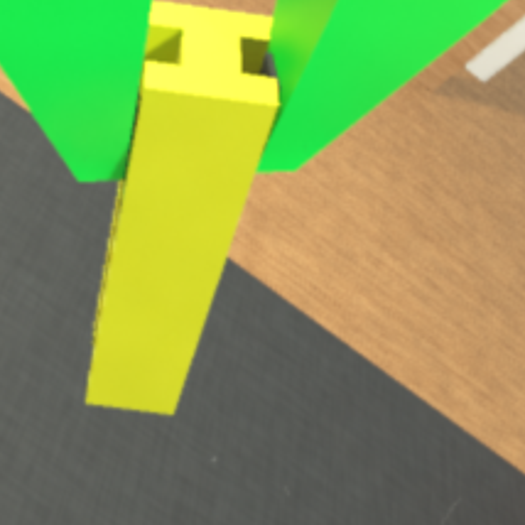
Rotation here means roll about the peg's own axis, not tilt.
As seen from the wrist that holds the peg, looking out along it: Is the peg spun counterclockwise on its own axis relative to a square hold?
no
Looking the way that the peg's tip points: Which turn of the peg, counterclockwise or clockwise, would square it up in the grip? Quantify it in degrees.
counterclockwise, 9.9°
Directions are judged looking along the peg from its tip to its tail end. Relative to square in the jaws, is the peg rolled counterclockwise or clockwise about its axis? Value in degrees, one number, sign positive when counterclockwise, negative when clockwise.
9.9
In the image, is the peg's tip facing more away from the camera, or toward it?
away
